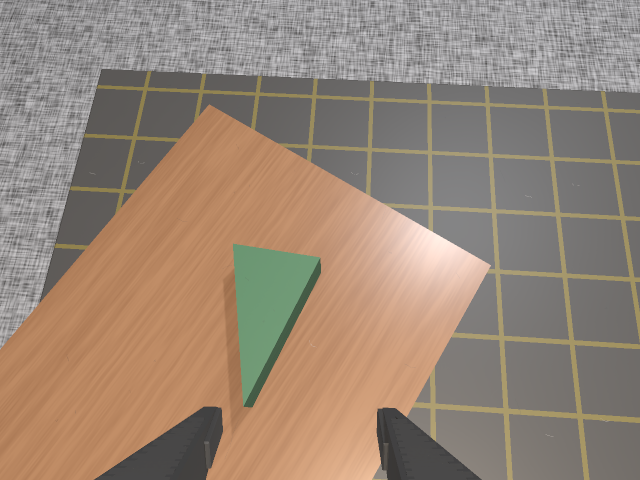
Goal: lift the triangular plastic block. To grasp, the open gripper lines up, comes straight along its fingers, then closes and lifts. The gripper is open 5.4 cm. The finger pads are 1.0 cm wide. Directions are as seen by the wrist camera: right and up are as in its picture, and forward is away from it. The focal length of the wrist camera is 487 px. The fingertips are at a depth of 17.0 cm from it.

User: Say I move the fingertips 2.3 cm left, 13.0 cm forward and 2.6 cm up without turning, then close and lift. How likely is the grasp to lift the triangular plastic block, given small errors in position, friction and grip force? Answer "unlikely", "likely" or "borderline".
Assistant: likely
